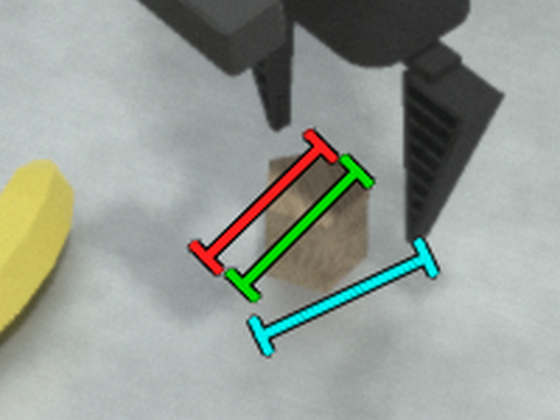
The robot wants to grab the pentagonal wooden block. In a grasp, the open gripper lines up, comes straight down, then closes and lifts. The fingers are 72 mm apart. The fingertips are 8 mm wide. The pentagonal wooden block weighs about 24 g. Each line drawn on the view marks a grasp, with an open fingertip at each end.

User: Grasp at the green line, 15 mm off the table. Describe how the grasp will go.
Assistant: It's held firmly, and lifts cleanly.
